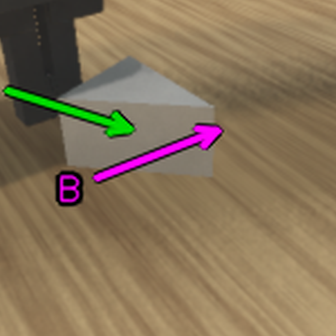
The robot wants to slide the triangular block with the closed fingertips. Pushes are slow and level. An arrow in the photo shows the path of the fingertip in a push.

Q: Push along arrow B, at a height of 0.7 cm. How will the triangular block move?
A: It slides, and turns counterclockwise by about 40° (seen from above).
